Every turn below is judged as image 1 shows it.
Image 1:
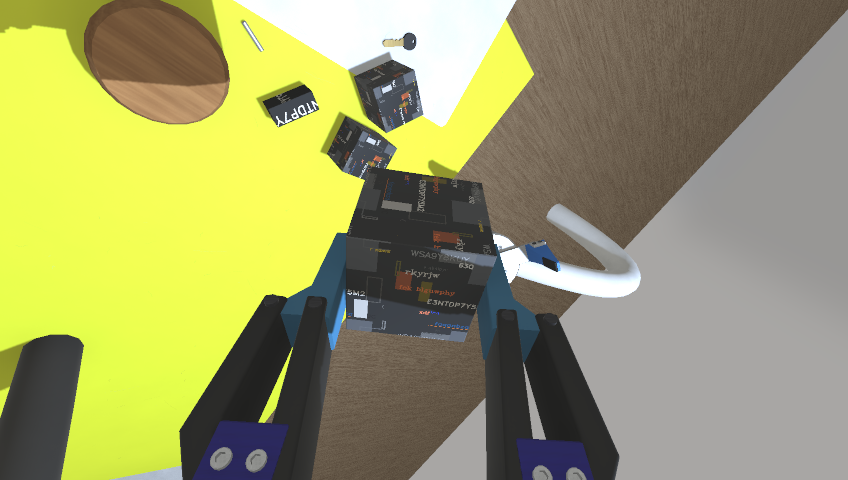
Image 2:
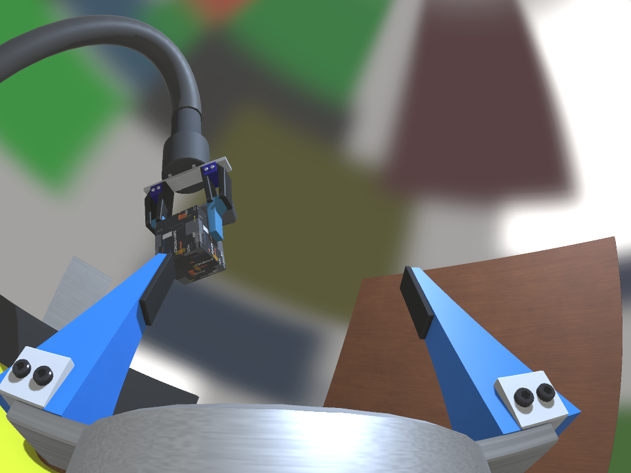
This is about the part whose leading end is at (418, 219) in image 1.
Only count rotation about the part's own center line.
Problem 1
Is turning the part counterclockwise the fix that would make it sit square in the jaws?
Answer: yes
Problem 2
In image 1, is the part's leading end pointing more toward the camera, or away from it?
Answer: away
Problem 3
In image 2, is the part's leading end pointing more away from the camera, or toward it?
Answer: toward
